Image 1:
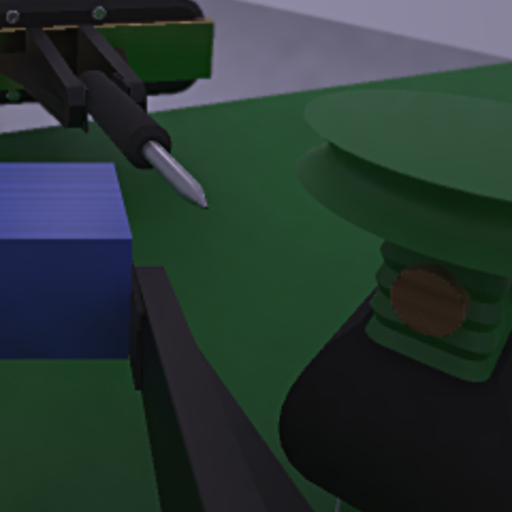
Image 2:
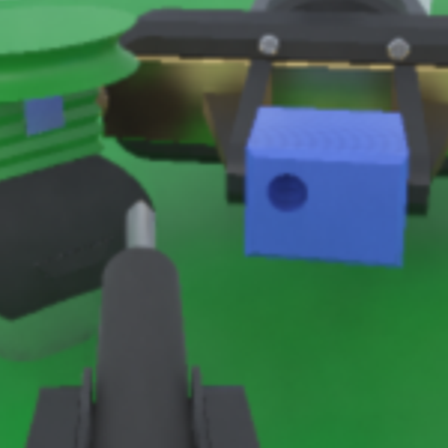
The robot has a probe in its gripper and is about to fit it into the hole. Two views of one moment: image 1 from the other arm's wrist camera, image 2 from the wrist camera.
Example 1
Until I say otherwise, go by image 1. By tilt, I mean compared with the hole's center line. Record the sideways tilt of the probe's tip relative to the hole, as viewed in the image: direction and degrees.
Right, 11°
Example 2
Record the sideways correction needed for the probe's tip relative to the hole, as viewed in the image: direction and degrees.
Left, 11°
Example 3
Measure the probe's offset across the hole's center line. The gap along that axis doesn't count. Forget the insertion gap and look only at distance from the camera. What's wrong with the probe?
Too far from the camera.
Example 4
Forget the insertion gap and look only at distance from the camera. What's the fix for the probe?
Move it toward the camera.
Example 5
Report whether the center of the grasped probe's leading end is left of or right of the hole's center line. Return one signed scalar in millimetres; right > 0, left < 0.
25.2
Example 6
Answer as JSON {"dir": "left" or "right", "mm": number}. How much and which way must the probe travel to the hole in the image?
{"dir": "left", "mm": 25.2}
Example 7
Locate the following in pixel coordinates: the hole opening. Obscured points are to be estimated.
[73, 198]
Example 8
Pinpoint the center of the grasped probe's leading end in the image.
[206, 207]
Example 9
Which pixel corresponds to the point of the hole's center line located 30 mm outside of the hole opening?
[67, 142]
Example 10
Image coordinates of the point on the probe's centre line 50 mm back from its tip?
[129, 126]
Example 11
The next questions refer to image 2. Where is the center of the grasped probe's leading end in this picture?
[140, 202]
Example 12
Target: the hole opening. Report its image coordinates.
[287, 193]
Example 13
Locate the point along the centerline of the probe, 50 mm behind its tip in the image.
[141, 330]
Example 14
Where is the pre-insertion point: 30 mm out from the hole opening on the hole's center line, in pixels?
[276, 256]
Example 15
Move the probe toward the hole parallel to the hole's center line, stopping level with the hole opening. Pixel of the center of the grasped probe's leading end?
[142, 199]
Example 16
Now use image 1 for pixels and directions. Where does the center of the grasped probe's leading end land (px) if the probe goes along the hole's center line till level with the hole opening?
[208, 212]
